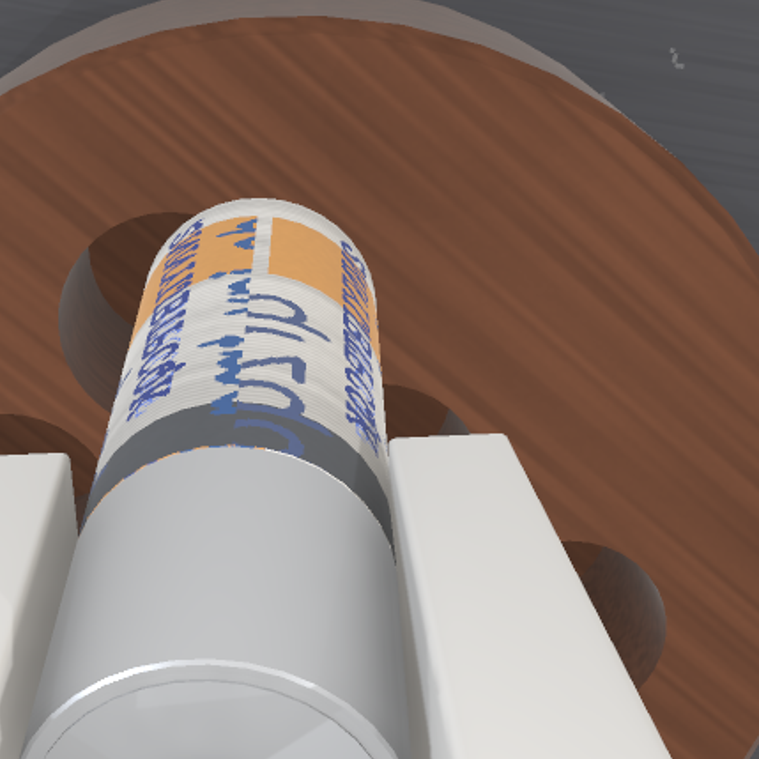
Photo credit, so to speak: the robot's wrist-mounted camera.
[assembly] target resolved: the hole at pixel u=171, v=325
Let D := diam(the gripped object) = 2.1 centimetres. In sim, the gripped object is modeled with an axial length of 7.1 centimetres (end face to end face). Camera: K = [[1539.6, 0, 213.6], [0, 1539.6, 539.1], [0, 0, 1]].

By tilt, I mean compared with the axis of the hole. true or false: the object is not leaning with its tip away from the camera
true

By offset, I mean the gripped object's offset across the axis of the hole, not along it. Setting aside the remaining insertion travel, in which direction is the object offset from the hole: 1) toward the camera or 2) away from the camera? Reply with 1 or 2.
1

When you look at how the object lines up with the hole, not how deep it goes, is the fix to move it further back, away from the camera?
Yes

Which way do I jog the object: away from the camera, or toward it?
away

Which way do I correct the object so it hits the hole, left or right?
left

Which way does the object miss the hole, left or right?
right

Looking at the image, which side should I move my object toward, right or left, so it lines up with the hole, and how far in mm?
Left, 8 mm
